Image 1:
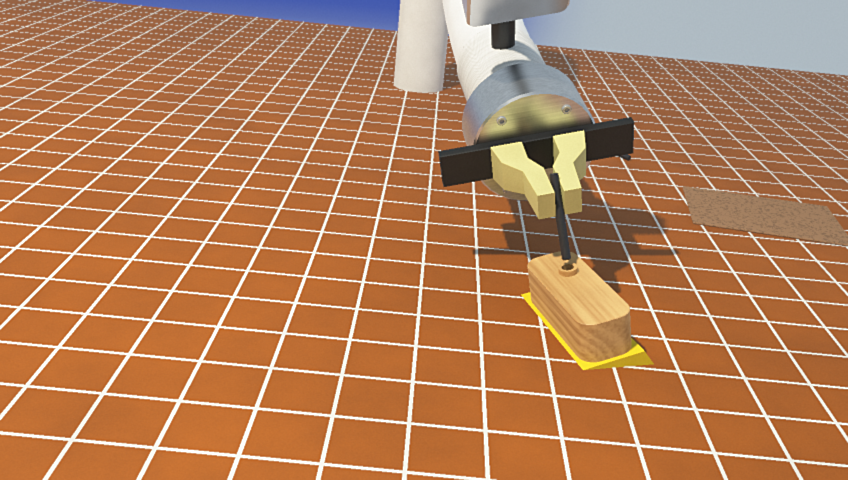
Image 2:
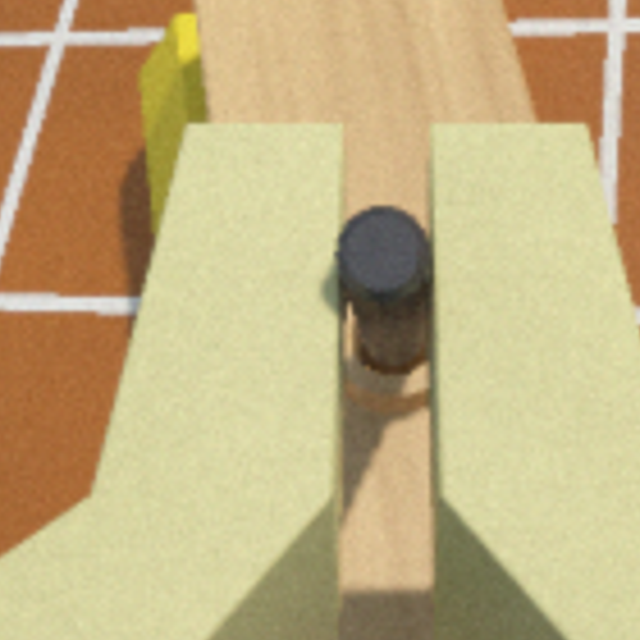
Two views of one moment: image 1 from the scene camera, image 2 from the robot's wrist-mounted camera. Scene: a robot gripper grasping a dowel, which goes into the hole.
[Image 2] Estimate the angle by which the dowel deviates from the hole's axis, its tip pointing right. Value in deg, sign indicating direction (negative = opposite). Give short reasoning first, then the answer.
Tip at (393, 332)
30 mm back along its center line: (386, 283)
If it were straight, that would be at (394, 84)
The difference has a component of 6.8 px left
At about 17.87 px/mm, that's 6.8 / 17.87 = 0.4 mm
Its back end leans asin(0.4 / 30) = 1° that way, so its tip points right
=> 1
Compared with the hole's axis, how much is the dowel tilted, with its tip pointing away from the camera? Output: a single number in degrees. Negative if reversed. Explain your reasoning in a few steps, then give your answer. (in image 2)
If it were straight, the dowel would be seen about 27° from end-on
It's seen about 5° from end-on
Its back end leans 27 - 5 = 22° closer to the camera, so its tip points farther from the camera
=> 22
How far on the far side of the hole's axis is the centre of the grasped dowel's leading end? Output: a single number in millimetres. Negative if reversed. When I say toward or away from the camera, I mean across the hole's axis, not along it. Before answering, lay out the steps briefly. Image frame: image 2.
Image 2: tip at (393, 332), hole at (393, 334)
Image 1: tip at (566, 259), hole at (567, 266)
Let g be the gap along the axis, d the offset away from image 2's camera, and s the offset to the right in image 2
s ≈ 0.0 mm
In image 2 it looks 0.2 mm out along the axis: 0.46 g + 0.89 d = 0.2
In image 1 it looks 3.6 mm out along the axis: 0.87 g - 0.49 d - 0.1 s = 3.6
Solving: g = 3.3 mm, d = -1.5 mm
=> -1.5
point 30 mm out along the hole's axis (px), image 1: (563, 212)
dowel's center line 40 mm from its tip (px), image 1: (554, 179)
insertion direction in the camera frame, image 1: [0.15, 0.88, 0.45]
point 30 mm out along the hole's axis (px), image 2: (394, 95)
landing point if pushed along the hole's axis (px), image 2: (393, 354)
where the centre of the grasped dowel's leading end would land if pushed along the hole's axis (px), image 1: (567, 265)
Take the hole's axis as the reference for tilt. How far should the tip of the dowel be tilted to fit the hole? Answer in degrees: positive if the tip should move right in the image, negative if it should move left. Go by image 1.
-4°
